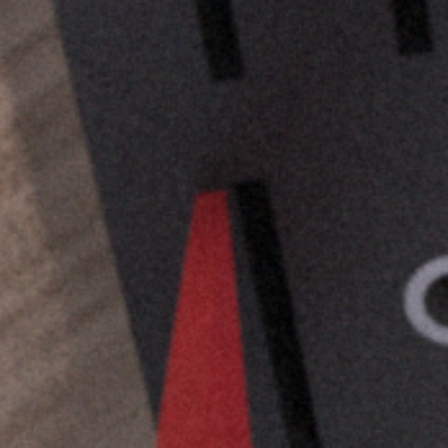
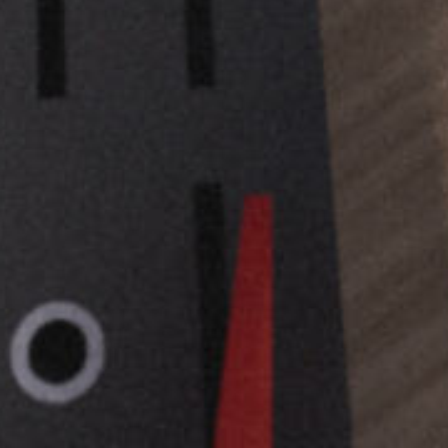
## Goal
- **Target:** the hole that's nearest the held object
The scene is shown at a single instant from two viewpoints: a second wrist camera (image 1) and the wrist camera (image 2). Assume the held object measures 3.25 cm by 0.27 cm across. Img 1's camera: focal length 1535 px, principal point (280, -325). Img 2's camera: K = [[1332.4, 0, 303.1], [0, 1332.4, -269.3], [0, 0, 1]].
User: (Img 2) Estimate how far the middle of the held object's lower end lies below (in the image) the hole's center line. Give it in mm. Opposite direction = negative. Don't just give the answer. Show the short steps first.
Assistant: Leading end at (258, 343), hole at (215, 337)
Gap along the axis ≈ 4.9 mm
Pushed straight in, it lands at (257, 336)
Its miss has a component of 0.4 px toward the top of the picture
Scale that way ≈ 9.68 px/mm
Offset = 0.4 / 9.68 = 0.0 mm
Final answer: 0.0
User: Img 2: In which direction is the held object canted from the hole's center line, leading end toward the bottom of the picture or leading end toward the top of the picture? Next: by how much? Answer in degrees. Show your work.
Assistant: Leading end at (258, 343)
10 mm back along its center line: (255, 388)
If it were straight, that would be at (260, 357)
The difference has a component of 31.4 px toward the bottom of the picture
At about 10.78 px/mm, that's 31.4 / 10.78 = 2.9 mm
Its tail end leans asin(2.9 / 10) = 17° that way, so its leading end points toward the top of the picture
Final answer: 17 degrees up
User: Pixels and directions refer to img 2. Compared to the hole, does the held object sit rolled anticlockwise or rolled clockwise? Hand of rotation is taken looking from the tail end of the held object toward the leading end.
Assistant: clockwise
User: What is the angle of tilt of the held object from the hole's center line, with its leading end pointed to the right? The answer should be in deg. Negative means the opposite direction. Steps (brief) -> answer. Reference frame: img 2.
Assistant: Leading end at (258, 343)
10 mm back along its center line: (255, 388)
If it were straight, that would be at (260, 357)
The difference has a component of 4.9 px to the left
At about 9.83 px/mm, that's 4.9 / 9.83 = 0.5 mm
Its tail end leans asin(0.5 / 10) = 3° that way, so its leading end points to the right
Final answer: 3
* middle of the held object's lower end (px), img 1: (228, 362)
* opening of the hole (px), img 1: (279, 323)
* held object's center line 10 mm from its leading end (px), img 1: (224, 413)
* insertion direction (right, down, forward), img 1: [0.02, -0.29, 0.96]
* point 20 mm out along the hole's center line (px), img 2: (213, 366)
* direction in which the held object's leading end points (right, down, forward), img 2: [0.00, 0.00, 1.00]
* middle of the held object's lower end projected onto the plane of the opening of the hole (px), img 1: (230, 326)
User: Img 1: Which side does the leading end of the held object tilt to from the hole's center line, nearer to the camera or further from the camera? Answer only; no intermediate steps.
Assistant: further
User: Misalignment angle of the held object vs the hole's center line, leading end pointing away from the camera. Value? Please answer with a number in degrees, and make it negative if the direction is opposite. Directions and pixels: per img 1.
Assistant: 17
